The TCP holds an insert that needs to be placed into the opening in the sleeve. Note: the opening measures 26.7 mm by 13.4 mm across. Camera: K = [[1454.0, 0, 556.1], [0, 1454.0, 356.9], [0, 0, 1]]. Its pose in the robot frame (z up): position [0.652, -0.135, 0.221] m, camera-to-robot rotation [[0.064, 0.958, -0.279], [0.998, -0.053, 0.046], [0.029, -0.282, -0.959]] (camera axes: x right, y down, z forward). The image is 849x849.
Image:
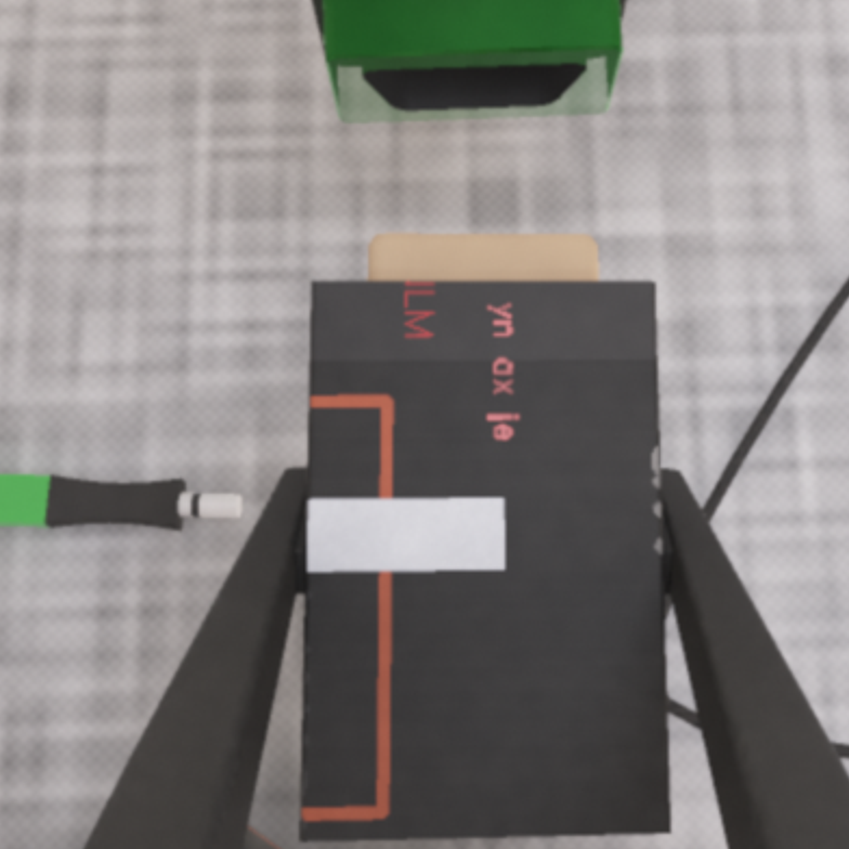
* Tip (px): [483, 248]
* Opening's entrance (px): [475, 88]
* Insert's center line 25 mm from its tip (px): [483, 463]
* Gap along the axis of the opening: 21.4 mm
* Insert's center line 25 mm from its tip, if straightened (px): [494, 463]
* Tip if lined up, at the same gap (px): [484, 258]
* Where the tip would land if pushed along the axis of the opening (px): [473, 74]
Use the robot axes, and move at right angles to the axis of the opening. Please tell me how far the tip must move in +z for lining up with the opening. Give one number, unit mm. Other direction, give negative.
-4.3
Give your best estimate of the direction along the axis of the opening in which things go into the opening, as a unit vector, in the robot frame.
[-1.00, 0.00, 0.08]
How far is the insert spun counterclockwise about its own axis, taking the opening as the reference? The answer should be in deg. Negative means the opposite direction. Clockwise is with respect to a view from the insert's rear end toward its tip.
0
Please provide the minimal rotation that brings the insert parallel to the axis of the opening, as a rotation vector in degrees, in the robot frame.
[0, 0, 3]
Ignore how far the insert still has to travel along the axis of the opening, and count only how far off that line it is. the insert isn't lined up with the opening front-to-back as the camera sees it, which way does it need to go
back, away from the camera
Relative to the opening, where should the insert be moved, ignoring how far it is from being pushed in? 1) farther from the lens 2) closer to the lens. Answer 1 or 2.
1
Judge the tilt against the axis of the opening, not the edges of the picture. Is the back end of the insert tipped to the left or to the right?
left
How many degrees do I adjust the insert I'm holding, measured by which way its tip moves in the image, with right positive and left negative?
-3°
